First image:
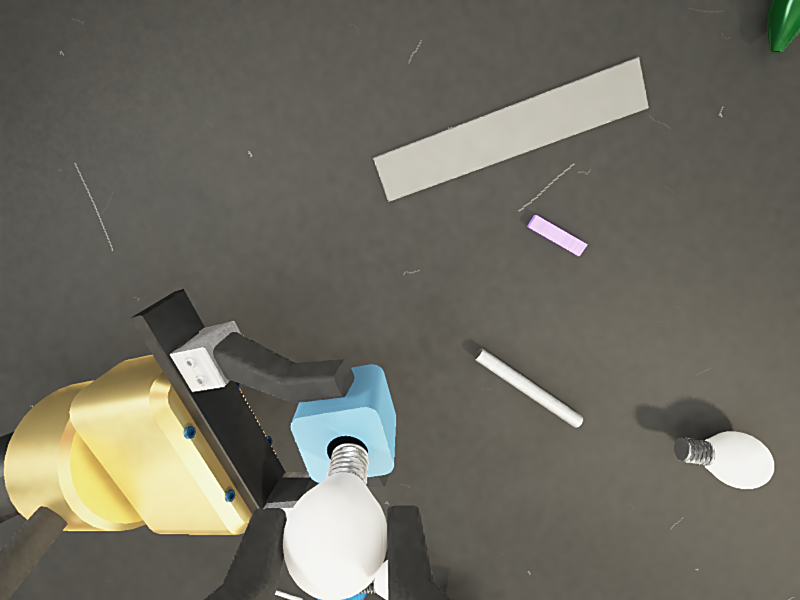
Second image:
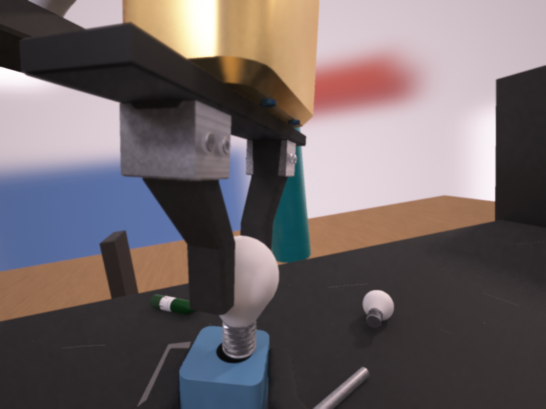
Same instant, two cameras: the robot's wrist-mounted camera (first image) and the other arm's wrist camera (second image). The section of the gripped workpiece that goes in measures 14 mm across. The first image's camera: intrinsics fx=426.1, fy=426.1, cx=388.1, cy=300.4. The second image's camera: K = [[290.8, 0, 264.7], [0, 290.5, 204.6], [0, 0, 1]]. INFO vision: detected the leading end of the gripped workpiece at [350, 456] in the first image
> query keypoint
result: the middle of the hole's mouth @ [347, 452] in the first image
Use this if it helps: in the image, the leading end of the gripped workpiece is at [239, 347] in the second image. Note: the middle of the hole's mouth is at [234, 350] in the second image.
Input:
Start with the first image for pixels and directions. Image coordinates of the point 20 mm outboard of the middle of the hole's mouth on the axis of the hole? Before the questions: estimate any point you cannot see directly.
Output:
[338, 497]

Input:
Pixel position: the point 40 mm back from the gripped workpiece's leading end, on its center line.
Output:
[331, 564]

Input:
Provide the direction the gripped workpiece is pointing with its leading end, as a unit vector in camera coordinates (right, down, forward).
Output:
[0.05, -0.40, 0.91]

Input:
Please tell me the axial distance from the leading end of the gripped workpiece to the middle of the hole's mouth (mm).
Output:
0.7 mm

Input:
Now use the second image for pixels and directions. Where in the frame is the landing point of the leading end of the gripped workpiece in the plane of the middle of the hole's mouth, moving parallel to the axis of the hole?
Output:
[239, 349]

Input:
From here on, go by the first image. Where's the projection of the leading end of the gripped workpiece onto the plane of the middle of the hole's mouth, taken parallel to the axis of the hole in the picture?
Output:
[350, 455]

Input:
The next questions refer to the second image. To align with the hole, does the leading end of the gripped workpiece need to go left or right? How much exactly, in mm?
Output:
left, 1.8 mm

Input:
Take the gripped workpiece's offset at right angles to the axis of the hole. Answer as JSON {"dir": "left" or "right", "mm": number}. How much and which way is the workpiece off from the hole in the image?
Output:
{"dir": "right", "mm": 1.8}

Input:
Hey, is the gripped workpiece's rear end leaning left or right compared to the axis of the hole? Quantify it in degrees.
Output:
0°

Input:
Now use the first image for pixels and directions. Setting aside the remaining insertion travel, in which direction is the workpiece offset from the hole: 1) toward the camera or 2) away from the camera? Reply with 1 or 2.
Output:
2

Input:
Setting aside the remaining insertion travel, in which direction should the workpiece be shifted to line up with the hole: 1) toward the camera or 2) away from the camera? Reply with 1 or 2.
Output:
1
